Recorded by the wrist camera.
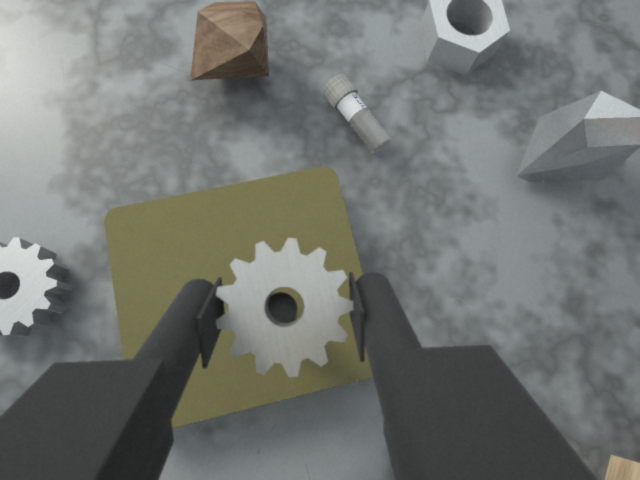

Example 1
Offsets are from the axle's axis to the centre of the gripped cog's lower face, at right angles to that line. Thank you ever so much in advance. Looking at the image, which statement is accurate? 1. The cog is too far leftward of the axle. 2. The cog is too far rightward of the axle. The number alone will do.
2
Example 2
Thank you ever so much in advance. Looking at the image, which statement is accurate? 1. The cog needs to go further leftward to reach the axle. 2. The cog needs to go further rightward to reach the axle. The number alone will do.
1
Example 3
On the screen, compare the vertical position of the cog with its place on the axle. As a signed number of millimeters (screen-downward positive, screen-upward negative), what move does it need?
+1.0 mm
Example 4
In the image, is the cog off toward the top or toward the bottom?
Top
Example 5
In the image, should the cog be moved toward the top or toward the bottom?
Bottom
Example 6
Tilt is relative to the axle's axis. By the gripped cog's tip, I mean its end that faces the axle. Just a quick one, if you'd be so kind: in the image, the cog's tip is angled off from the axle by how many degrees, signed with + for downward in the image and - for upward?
-9°
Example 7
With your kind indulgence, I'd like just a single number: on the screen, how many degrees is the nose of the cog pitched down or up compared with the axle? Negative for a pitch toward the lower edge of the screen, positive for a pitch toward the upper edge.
+9°
